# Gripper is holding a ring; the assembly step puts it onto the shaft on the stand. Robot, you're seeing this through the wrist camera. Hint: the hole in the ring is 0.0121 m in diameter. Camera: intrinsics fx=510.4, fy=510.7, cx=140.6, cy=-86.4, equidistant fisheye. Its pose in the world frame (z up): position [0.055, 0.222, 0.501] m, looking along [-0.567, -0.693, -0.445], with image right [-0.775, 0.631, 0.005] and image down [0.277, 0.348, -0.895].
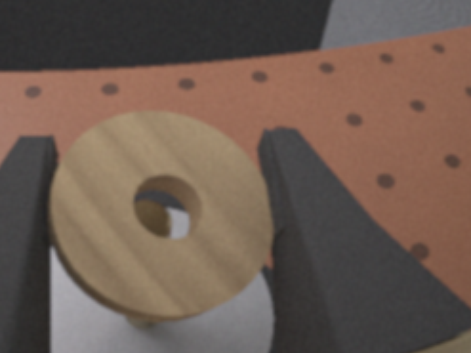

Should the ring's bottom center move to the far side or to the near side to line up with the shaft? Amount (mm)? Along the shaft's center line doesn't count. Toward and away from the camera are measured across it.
far side, 3 mm
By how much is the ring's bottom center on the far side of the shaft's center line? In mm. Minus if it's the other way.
-3
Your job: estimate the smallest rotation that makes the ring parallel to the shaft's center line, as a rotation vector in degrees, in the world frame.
[16, 5, 0]
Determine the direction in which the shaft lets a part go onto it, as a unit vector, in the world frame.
[0.00, 0.00, -1.00]
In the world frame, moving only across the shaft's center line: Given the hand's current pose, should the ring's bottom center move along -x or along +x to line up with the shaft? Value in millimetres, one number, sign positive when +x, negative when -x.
0
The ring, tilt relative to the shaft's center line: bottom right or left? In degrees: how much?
left, 14°
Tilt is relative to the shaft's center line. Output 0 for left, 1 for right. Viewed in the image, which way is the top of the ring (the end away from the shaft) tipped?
1
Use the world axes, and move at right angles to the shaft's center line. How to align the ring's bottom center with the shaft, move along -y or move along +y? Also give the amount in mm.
-y, 4 mm
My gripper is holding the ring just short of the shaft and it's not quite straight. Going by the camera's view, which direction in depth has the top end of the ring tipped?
Toward the camera
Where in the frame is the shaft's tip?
[145, 219]
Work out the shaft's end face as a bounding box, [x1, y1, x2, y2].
[122, 201, 168, 238]
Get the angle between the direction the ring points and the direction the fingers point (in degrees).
89°
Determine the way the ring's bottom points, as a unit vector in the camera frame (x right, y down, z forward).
[-0.24, 0.79, 0.57]
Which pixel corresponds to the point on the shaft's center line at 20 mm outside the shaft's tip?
[146, 160]
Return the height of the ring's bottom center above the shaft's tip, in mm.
6 mm
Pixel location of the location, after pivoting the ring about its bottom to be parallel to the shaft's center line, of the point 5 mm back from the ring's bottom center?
[157, 205]
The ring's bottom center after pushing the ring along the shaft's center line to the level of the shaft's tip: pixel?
[155, 233]
